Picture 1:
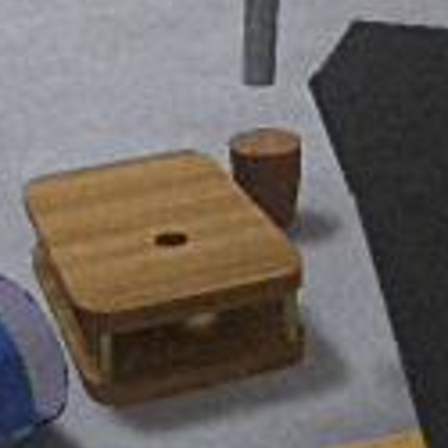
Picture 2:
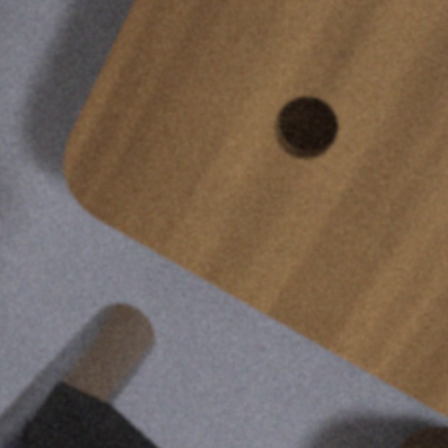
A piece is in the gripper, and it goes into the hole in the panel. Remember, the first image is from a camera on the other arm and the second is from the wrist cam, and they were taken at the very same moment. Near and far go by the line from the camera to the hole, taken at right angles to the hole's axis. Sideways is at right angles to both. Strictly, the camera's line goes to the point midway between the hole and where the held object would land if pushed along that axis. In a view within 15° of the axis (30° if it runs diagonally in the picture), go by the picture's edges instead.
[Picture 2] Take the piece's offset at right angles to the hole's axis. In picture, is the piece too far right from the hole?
No
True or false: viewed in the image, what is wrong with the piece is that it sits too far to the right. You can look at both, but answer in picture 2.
False
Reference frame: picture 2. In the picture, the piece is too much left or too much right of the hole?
Too much left
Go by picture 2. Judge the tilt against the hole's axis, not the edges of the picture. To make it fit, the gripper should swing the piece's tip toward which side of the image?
Left
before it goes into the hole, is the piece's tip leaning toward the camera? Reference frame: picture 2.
yes
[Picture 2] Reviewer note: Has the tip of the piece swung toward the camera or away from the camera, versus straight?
The tip has swung 4° toward the camera.
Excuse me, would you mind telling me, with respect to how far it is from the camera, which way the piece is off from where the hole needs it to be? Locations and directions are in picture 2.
Too far from the camera
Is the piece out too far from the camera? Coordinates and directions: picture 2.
Yes
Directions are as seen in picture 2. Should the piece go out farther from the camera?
No
